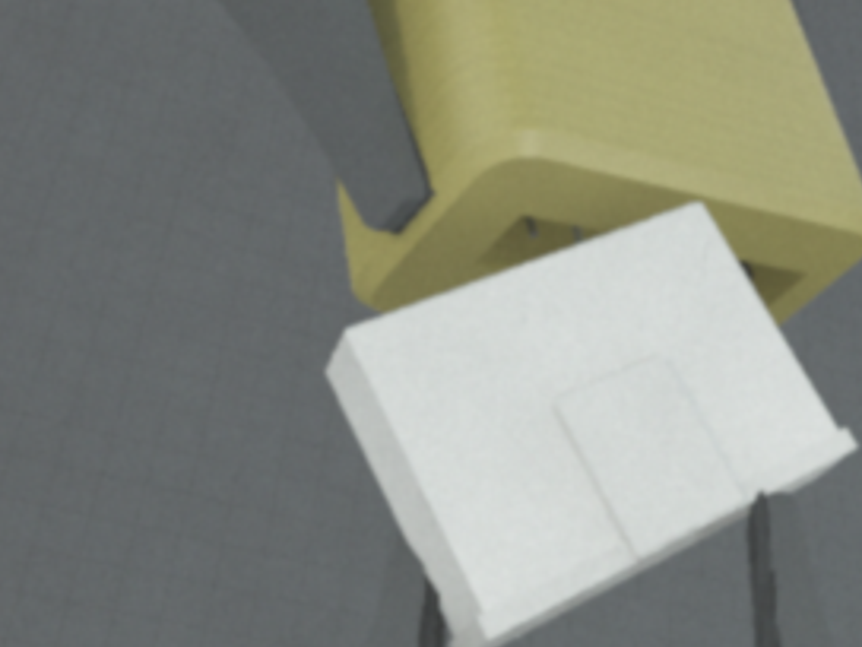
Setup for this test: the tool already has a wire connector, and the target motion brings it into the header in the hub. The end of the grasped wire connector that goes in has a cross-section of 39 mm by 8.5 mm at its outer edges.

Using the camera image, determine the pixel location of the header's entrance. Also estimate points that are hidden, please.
(651, 269)

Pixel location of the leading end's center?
(522, 280)

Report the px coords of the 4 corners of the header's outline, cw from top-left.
(521, 214), (808, 273), (759, 314), (473, 264)

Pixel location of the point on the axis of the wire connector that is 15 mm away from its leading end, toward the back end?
(597, 418)

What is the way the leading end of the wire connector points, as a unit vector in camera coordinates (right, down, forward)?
[-0.49, -0.82, 0.30]

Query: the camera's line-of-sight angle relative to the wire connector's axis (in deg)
74

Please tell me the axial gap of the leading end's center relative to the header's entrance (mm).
7

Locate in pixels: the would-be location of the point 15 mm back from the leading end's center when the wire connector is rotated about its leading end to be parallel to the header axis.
(553, 421)

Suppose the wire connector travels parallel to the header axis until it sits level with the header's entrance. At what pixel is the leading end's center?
(508, 216)

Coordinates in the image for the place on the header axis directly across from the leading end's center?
(667, 327)

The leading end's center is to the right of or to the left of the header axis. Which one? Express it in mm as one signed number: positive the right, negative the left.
-13

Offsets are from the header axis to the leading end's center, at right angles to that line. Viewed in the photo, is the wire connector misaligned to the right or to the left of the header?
Left

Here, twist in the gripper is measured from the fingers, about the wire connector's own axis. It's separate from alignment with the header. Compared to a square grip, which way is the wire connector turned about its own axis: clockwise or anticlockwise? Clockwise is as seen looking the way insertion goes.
Clockwise

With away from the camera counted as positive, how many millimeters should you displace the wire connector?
17 mm

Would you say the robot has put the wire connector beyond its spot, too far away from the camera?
No

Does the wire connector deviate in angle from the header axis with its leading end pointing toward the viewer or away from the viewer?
Toward

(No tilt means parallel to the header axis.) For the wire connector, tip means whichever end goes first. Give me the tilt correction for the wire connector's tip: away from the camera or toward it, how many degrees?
Away from the camera, 15°

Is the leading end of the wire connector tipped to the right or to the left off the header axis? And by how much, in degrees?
14° left

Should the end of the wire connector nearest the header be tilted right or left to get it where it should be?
right

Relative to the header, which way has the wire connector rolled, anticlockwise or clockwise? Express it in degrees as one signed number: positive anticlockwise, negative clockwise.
18
